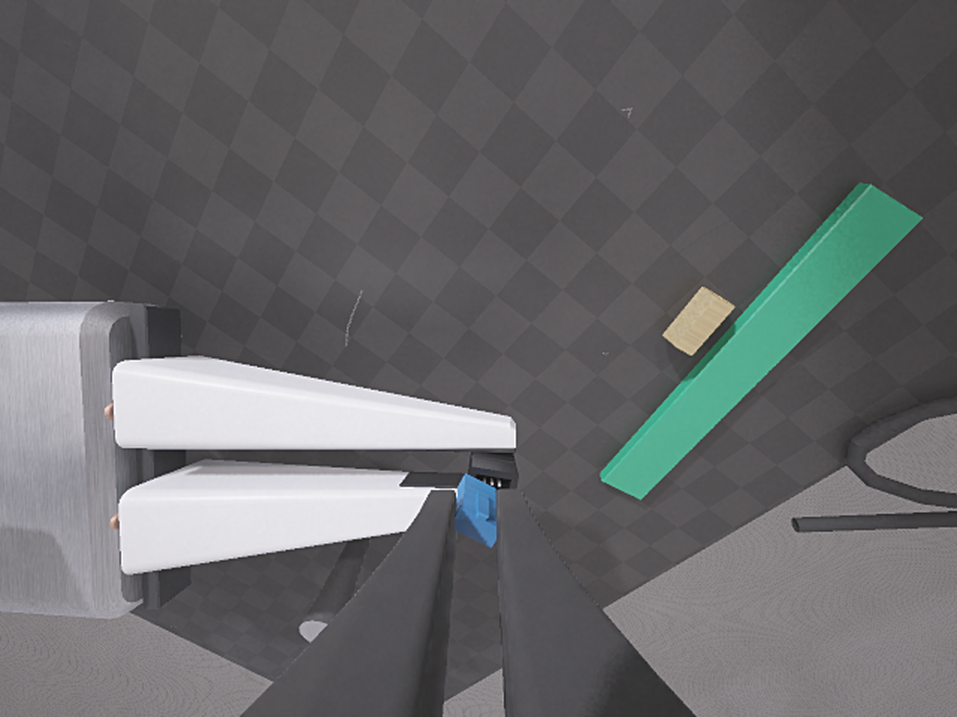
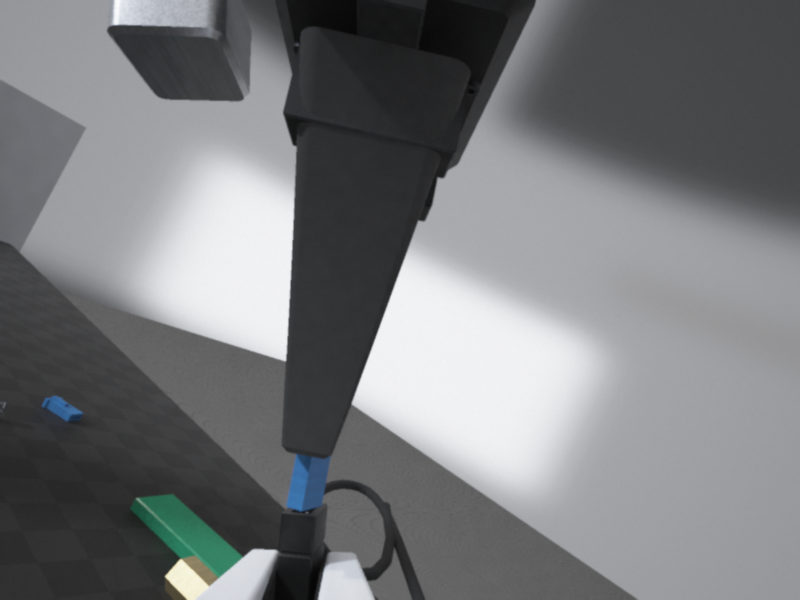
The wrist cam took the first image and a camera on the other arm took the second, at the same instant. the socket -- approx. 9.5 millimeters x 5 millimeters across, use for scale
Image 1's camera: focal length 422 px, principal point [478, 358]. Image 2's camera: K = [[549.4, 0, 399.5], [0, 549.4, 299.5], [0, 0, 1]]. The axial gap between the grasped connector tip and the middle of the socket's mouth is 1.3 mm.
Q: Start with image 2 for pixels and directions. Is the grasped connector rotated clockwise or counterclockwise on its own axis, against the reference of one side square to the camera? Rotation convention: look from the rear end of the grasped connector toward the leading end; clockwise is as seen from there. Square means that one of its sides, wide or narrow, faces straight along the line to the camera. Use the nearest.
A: clockwise
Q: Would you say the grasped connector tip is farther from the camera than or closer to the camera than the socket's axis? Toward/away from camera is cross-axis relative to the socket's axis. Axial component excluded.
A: closer
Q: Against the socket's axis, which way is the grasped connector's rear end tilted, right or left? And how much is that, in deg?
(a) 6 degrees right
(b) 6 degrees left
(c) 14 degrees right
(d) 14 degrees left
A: a
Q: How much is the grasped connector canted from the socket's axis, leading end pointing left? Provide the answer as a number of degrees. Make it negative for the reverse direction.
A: 6
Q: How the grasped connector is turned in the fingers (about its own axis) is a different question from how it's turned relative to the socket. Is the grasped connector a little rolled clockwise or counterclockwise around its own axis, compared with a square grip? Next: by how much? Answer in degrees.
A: 29 degrees clockwise
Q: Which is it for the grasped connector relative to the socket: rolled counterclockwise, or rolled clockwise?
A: clockwise
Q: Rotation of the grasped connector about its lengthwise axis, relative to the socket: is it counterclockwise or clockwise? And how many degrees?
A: 19 degrees clockwise
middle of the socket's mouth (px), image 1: [492, 485]
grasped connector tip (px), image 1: [476, 487]
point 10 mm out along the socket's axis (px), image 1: [493, 501]
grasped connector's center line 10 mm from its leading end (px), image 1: [476, 507]
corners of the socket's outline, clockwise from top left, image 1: [476, 473], [511, 479], [508, 497], [473, 491]
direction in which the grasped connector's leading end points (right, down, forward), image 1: [0.00, -0.17, 0.98]
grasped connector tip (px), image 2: [304, 507]
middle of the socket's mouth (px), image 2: [305, 508]
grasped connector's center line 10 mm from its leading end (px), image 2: [311, 466]
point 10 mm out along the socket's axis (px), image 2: [309, 468]
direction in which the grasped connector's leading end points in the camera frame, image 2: [-0.17, 0.98, -0.14]
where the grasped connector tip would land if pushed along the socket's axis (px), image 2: [303, 512]
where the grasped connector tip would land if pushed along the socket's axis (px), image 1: [476, 485]
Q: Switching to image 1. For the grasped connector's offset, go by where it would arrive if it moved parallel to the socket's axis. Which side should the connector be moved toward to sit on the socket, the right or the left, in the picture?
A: right
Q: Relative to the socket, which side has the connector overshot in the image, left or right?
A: Left
